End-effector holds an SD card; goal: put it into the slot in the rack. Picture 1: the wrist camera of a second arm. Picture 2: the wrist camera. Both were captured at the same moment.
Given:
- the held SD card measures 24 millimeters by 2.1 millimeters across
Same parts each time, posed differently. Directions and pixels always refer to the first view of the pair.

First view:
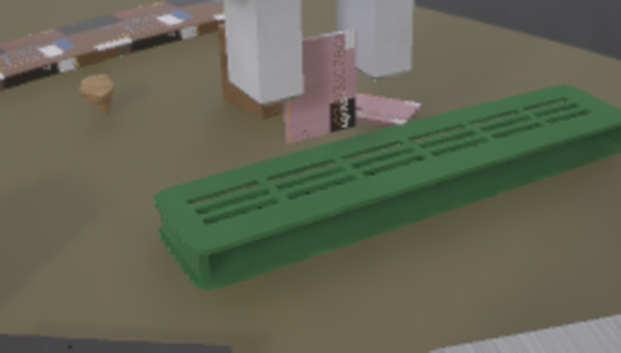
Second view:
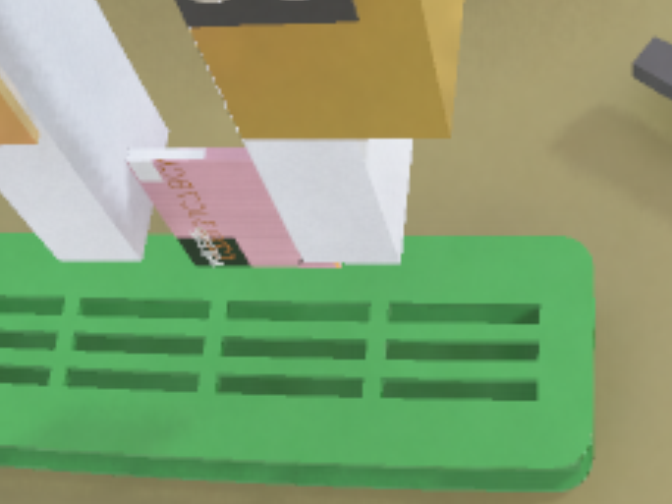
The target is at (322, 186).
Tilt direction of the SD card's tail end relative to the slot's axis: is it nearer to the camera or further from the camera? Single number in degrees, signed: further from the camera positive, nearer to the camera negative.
0.0
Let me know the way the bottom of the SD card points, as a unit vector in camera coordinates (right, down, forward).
[0.02, 0.82, 0.57]

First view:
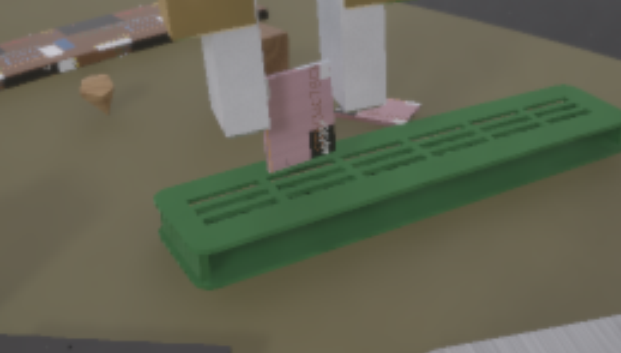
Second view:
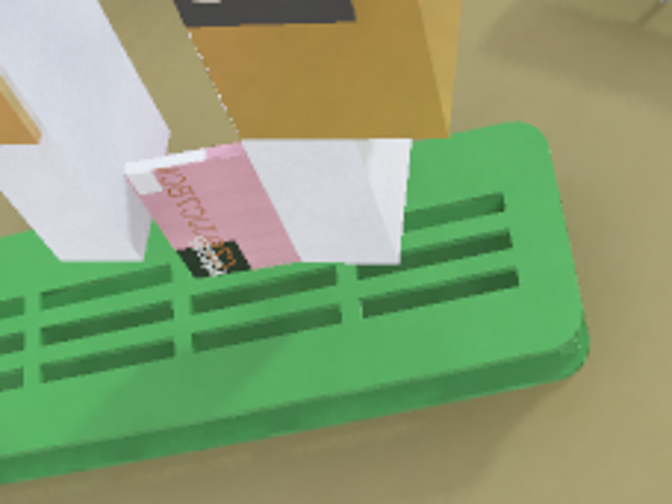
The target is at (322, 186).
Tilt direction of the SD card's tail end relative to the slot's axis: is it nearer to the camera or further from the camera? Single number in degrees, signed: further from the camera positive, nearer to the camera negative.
-2.8
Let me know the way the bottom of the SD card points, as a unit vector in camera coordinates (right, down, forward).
[0.07, 0.79, 0.61]

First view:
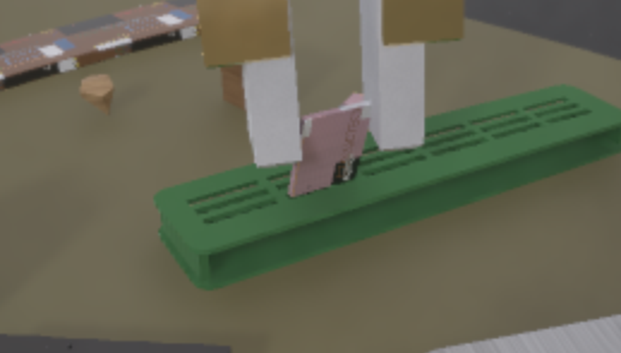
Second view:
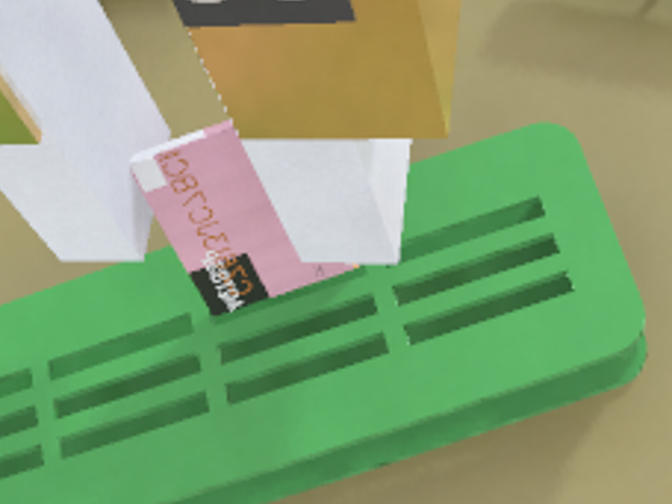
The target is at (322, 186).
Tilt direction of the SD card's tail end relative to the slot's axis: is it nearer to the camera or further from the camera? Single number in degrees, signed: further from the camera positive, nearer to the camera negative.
-15.7
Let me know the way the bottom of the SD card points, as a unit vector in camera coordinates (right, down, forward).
[-0.13, 0.63, 0.77]

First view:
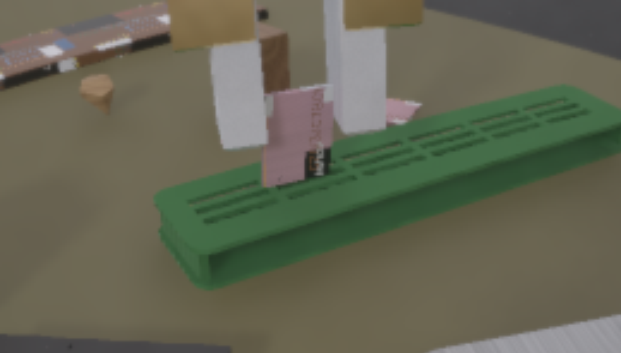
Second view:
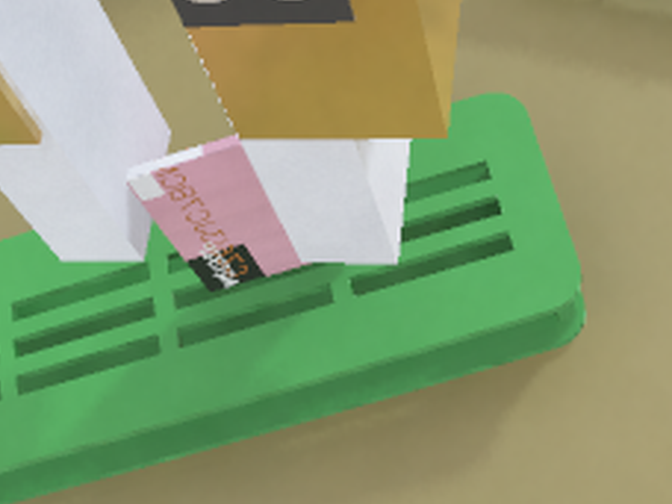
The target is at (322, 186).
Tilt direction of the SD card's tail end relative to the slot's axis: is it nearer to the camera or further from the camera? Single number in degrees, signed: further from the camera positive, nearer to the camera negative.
-1.3
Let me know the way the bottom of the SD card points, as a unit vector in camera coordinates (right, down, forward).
[-0.04, 0.81, 0.59]

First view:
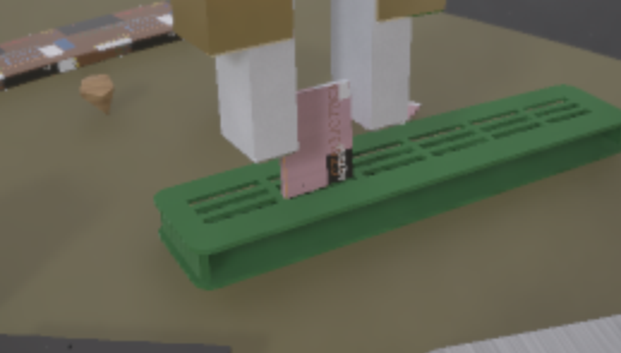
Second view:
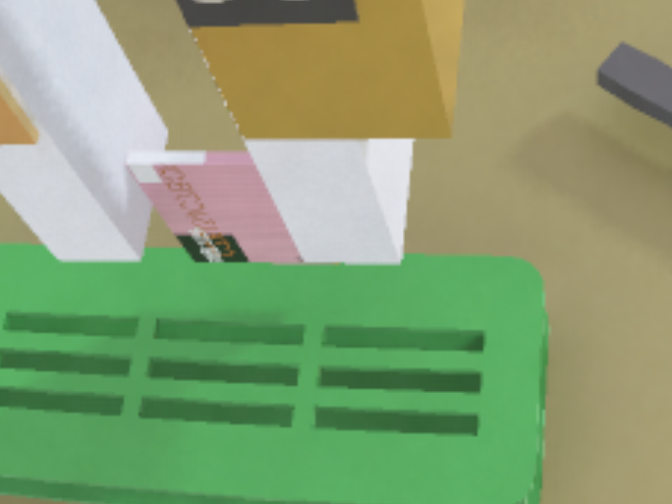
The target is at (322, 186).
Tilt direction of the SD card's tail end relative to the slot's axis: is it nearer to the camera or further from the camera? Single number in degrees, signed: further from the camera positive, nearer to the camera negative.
1.6
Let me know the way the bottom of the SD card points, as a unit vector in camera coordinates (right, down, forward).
[0.06, 0.83, 0.55]
